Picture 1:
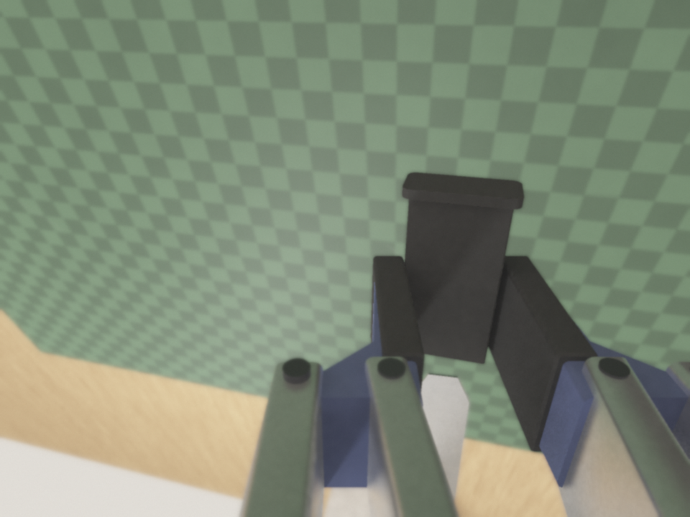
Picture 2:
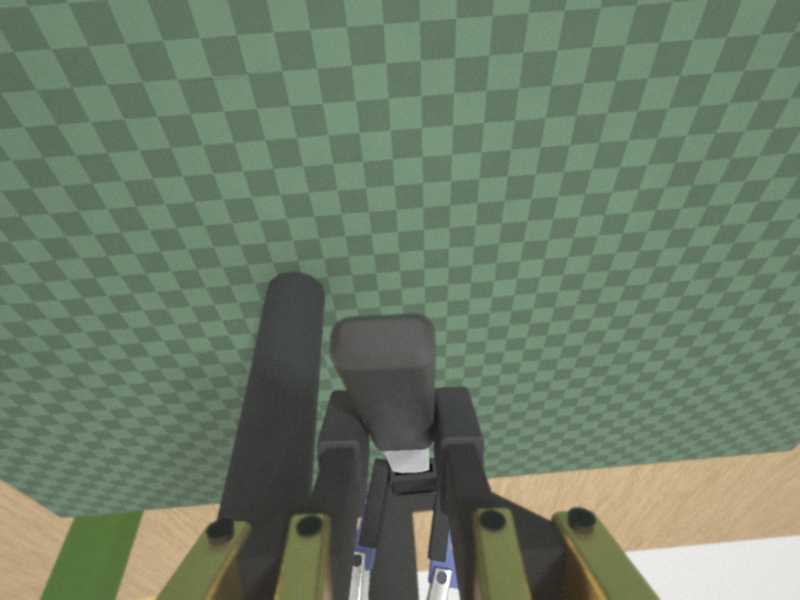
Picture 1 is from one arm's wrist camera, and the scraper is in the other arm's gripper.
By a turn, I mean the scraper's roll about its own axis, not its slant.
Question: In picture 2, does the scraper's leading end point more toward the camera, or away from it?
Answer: away

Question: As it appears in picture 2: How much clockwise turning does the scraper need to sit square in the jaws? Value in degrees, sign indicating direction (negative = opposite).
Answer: 0

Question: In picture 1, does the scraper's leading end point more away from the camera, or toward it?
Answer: toward
